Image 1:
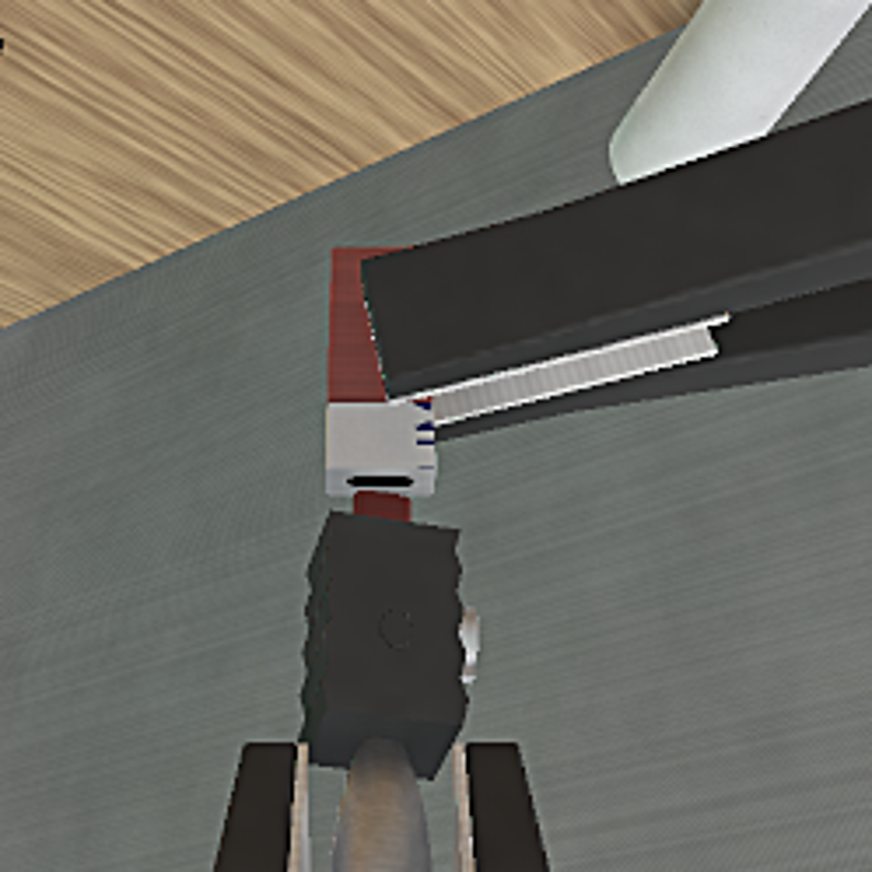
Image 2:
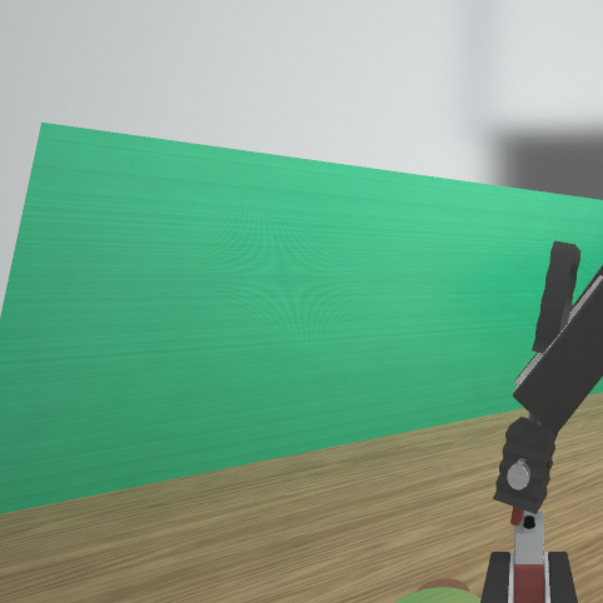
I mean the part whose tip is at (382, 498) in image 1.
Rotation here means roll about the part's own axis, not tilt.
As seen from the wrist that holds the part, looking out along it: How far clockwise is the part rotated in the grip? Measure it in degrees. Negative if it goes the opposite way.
14
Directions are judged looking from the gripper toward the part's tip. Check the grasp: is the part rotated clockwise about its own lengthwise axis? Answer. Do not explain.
yes
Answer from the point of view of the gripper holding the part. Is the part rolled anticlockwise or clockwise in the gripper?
clockwise
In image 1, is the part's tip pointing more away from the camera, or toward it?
away
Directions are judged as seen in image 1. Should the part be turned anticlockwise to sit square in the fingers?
yes
